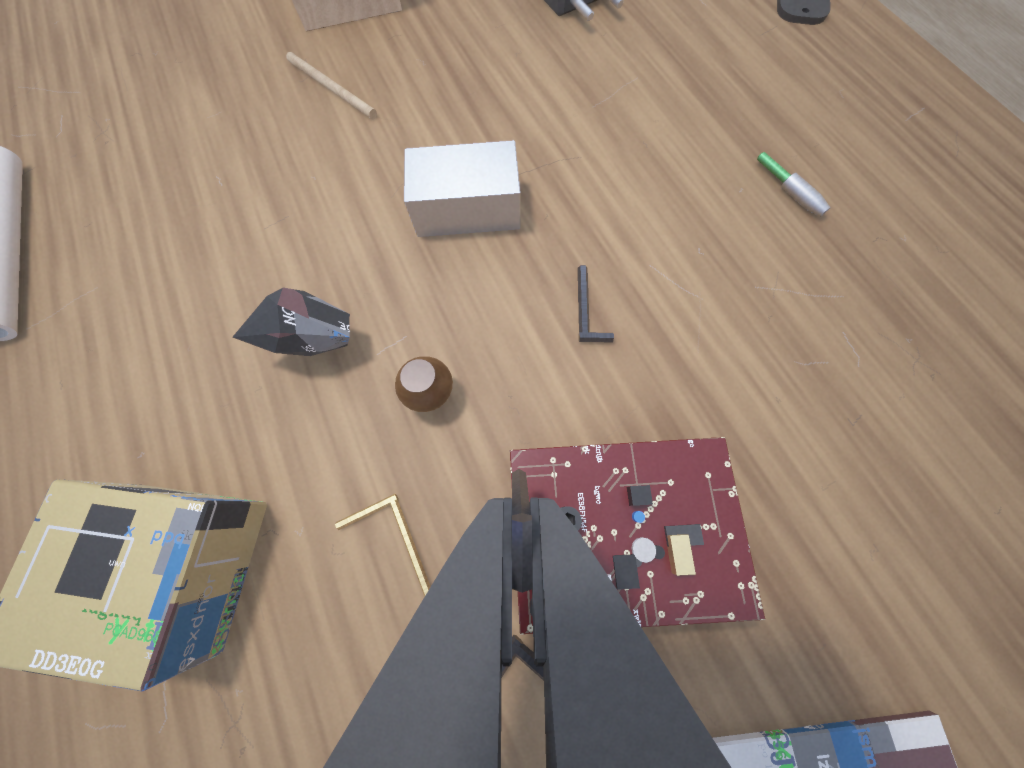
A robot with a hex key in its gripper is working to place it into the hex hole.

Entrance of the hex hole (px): (568, 520)
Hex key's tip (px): (519, 476)
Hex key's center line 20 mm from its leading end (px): (520, 503)
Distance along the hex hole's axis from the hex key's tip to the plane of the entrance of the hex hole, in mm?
Hard to tell from nearly end-on: roughly 4 to 17 mm. A look from the side would help.
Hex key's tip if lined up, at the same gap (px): (573, 521)
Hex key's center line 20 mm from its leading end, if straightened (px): (518, 469)
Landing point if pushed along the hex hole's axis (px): (519, 479)
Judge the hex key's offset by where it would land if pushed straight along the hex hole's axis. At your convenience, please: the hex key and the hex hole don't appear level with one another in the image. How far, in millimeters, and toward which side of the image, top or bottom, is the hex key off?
Toward the top, 11.8 mm
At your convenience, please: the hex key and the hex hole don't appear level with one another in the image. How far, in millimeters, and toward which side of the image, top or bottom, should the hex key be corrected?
Toward the bottom, 11.8 mm
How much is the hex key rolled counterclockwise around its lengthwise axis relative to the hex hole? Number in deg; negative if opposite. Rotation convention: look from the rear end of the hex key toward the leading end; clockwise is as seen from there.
-3.5
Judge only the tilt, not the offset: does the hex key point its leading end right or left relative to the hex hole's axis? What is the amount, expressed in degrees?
1.1 deg left
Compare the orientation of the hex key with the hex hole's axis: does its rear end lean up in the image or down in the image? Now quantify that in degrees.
21.9 deg down
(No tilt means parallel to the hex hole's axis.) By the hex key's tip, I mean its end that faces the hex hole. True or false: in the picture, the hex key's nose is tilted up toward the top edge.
True
